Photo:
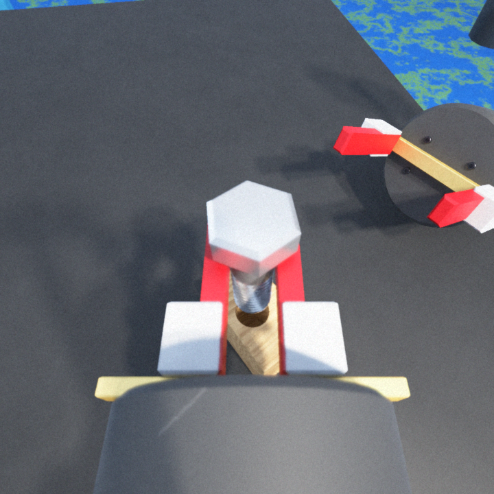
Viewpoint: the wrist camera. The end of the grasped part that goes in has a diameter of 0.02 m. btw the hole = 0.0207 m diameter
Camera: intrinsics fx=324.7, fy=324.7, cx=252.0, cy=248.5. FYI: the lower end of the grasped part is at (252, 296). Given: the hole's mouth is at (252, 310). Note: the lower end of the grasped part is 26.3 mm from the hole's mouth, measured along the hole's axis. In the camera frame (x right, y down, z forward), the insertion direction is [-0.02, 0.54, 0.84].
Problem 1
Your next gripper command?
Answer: Move the grasped part 2.7 mm away from the camera. Then guide it straight in.

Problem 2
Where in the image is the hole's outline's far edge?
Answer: (253, 295)

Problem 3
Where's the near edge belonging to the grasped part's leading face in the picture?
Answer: (251, 312)

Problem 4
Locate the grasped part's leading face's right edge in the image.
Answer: (269, 297)

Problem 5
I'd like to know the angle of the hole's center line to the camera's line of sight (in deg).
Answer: 22.2

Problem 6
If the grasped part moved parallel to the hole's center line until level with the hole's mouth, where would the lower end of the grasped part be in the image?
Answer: (251, 315)
